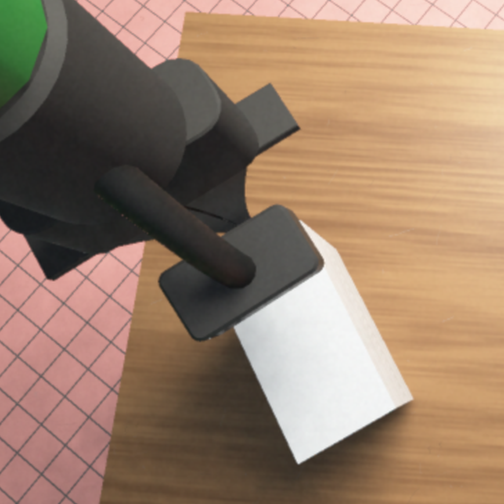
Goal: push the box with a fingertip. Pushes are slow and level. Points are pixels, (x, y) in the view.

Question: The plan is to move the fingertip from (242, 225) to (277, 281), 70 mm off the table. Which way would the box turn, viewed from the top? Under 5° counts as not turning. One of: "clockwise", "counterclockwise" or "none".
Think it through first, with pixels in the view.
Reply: In the view, it goes mostly down.
The center of mass is at (320, 340). Projected to the push's height, it's at (311, 339).
The push's line passes through the center of mass.
Pushing down, through the center of mass, slides it with almost no turn.
Answer: none
